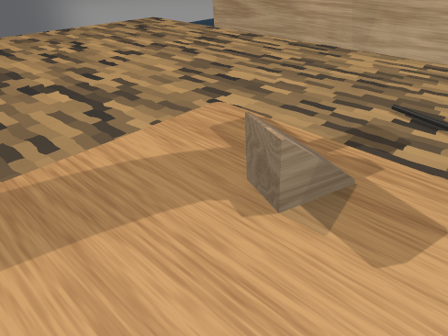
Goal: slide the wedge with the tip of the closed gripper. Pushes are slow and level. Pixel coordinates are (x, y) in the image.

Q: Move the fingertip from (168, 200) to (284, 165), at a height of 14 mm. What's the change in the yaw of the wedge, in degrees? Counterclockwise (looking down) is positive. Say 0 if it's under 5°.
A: 0

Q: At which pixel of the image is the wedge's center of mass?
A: (290, 163)

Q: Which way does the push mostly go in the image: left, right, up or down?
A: right
